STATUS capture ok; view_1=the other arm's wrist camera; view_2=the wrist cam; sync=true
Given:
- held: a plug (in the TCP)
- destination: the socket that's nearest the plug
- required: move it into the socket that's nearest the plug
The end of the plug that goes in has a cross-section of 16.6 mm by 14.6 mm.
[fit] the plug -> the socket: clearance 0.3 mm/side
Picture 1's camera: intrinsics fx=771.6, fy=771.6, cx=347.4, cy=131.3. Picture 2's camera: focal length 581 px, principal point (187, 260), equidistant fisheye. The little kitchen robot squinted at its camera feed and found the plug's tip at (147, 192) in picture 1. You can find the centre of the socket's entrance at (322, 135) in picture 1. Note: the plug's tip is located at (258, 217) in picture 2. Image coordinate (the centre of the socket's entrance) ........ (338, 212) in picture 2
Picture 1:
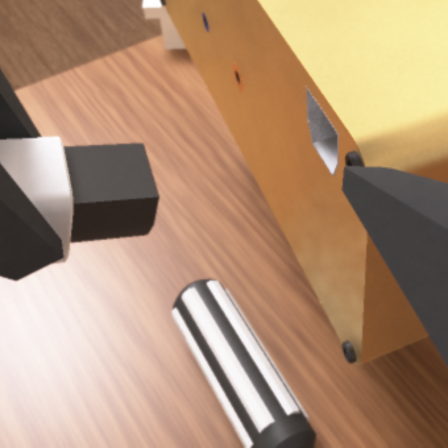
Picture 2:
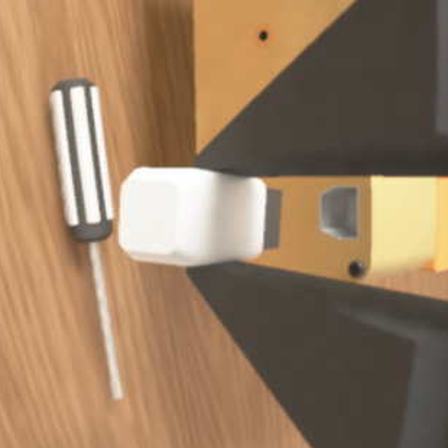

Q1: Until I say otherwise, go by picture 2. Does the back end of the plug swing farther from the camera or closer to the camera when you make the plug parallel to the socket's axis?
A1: Farther
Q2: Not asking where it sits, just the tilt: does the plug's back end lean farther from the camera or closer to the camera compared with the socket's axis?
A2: Closer
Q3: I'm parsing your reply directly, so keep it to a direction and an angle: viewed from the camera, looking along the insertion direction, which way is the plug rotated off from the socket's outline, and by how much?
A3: clockwise 3°
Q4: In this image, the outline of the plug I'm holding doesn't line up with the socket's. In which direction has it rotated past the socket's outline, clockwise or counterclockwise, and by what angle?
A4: Clockwise, 3°.
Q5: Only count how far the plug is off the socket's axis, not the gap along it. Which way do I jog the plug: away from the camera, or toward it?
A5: toward
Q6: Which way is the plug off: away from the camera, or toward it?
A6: away
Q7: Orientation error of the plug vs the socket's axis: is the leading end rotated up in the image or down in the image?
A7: Down
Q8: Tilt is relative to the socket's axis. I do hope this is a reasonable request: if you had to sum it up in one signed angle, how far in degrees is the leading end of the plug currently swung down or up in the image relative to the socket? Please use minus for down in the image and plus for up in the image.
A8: -2°
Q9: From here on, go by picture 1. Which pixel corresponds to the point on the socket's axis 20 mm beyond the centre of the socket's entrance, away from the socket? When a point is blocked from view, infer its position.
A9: (241, 160)
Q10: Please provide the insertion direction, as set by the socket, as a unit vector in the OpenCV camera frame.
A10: [0.90, -0.28, 0.32]
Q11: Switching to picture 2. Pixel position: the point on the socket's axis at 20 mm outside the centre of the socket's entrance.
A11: (304, 213)
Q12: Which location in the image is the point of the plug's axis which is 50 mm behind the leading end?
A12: (158, 216)
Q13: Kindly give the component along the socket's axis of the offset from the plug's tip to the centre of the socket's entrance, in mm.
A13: 41.9 mm
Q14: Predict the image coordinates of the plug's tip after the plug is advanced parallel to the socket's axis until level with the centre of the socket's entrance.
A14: (337, 213)
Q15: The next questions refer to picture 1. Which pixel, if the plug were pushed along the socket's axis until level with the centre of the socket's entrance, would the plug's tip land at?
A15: (323, 138)
